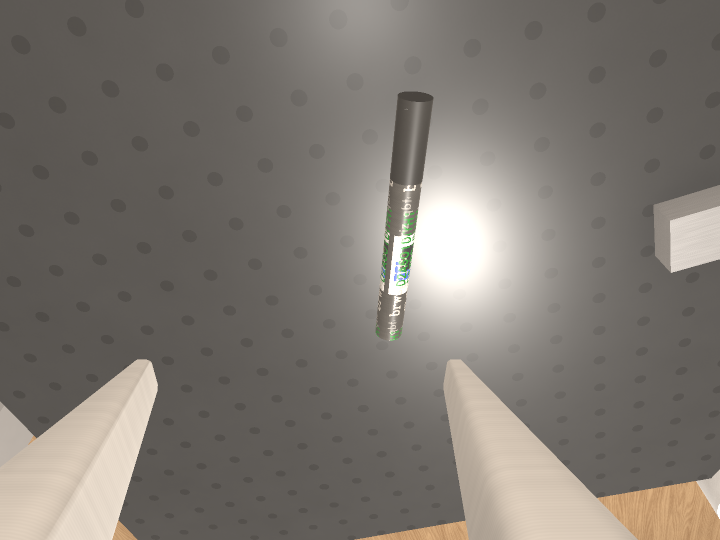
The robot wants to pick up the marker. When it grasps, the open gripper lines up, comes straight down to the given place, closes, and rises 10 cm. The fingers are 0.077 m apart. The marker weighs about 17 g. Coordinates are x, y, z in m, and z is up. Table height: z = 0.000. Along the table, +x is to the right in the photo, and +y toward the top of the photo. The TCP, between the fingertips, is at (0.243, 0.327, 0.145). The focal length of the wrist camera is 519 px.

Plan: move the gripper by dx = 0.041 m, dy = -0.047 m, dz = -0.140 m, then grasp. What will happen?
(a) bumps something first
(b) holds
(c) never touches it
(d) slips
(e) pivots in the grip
b

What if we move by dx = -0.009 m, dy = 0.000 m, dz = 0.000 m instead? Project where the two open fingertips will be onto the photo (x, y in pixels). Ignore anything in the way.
(119, 374) and (411, 374)

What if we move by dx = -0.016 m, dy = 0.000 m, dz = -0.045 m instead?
(146, 276) and (377, 277)

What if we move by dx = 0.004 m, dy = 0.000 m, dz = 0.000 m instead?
(171, 373) and (461, 372)
